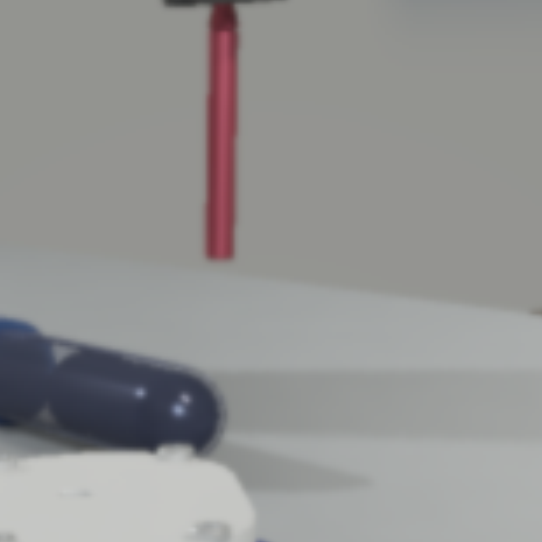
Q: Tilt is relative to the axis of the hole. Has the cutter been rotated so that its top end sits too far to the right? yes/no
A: yes

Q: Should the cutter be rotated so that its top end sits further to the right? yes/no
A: no

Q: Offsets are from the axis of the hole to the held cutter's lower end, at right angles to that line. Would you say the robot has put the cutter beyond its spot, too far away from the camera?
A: Yes

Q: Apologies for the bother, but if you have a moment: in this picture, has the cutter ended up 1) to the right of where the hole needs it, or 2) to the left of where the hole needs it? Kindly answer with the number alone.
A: 1

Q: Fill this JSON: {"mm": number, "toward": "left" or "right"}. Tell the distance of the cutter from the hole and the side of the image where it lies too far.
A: {"mm": 17, "toward": "right"}
